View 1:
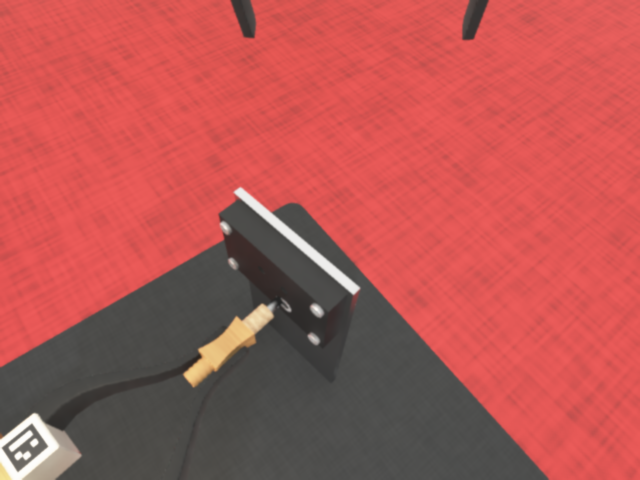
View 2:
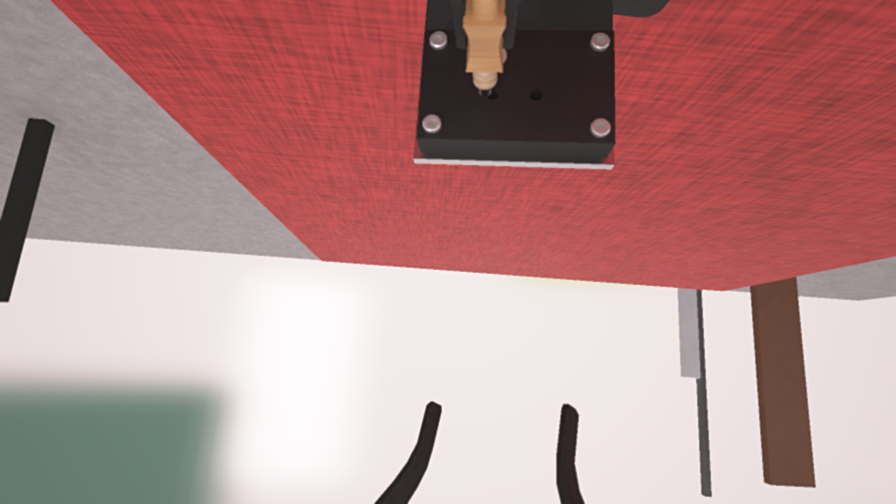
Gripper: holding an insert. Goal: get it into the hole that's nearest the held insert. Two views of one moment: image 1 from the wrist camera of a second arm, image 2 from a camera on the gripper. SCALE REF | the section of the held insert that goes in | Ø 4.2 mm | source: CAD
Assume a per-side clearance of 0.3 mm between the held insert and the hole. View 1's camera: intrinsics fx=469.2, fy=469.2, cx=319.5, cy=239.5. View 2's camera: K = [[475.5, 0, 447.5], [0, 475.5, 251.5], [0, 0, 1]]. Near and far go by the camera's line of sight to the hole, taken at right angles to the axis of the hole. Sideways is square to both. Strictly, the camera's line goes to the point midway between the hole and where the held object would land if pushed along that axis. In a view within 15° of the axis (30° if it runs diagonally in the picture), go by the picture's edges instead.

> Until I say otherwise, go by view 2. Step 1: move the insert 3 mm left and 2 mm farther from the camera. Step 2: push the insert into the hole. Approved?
Not yet. That move goes the wrong way. Shift the insert 3 mm right and 2 mm farther from the camera. Then slide it straight in.
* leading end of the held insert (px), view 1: (280, 299)
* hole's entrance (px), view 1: (284, 290)
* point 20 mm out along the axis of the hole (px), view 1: (252, 318)
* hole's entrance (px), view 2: (492, 93)
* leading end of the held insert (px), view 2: (485, 91)
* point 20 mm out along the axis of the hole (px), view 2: (493, 60)
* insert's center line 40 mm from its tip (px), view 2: (485, 13)
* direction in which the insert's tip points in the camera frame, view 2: [0.08, 0.21, 0.97]
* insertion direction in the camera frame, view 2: [0.07, 0.22, 0.97]
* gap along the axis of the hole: 5 mm
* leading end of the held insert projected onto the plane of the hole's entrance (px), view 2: (485, 99)
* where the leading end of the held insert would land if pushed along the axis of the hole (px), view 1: (288, 292)

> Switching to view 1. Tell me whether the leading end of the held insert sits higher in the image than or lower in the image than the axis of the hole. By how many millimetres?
lower, 2 mm
